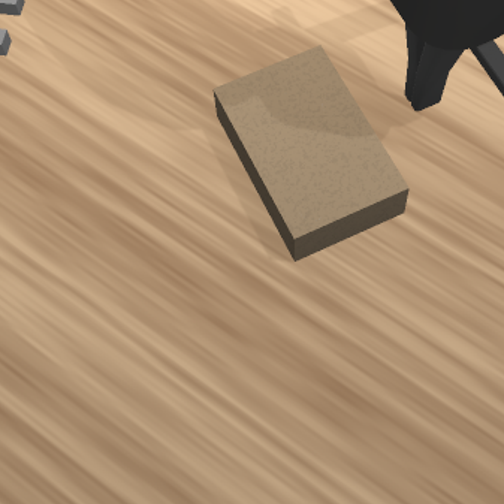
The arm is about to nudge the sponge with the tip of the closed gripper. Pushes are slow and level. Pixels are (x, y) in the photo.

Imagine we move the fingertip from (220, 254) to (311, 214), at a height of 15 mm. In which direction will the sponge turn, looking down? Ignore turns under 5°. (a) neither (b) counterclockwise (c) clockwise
b
